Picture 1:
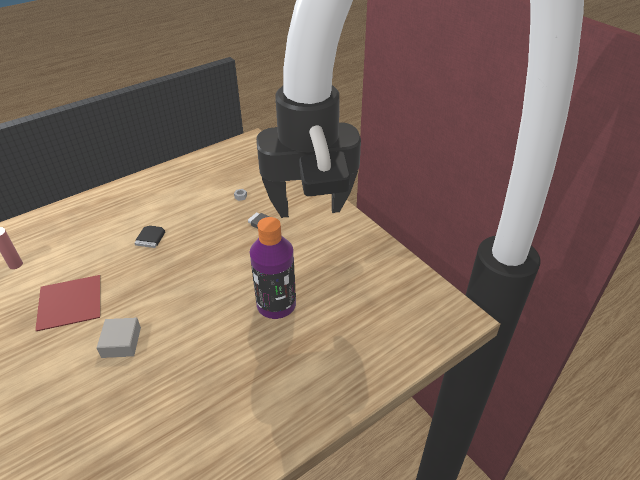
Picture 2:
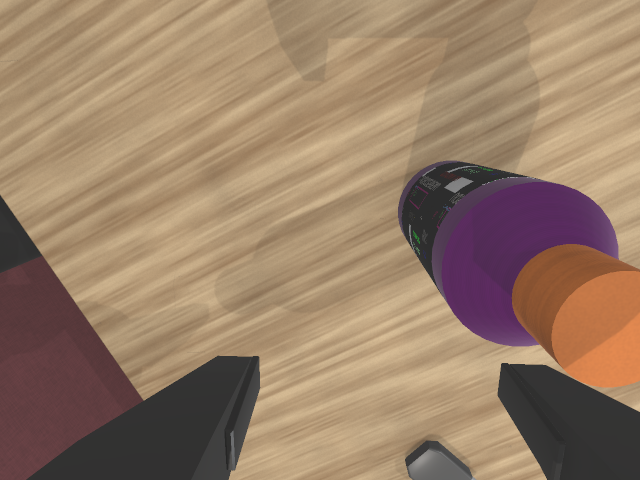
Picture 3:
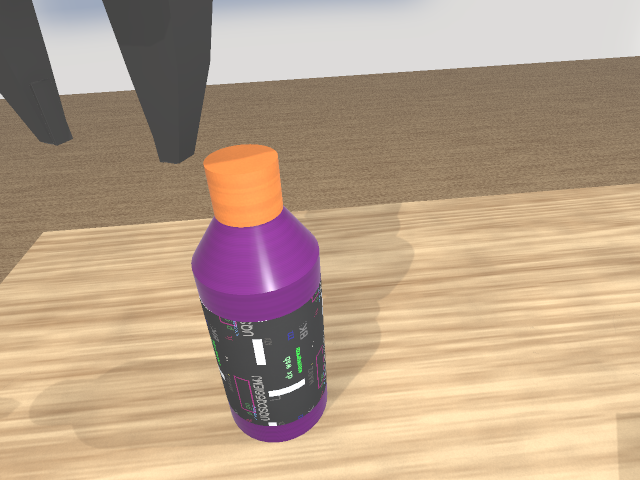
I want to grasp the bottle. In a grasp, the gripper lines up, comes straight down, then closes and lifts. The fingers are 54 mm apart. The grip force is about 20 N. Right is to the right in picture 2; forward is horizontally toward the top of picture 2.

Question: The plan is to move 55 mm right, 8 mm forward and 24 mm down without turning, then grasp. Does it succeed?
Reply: Yes.

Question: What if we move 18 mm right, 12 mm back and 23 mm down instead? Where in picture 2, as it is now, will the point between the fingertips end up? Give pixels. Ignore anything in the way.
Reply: (431, 370)

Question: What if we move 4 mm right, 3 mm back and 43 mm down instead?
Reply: (378, 309)

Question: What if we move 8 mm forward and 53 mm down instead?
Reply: (364, 267)

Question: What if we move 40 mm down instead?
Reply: (366, 304)

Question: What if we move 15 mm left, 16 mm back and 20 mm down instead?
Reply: (317, 384)

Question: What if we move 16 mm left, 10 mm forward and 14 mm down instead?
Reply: (313, 307)

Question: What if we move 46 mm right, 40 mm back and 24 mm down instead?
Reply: (519, 453)
